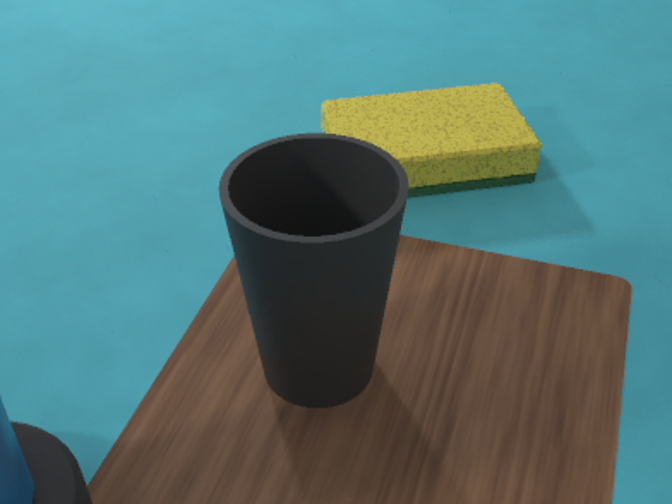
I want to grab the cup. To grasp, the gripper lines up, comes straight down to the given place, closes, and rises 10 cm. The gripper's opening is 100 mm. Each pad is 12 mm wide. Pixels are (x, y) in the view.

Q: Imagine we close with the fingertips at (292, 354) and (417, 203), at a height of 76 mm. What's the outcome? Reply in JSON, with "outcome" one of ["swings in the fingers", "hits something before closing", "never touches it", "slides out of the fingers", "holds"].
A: {"outcome": "slides out of the fingers"}
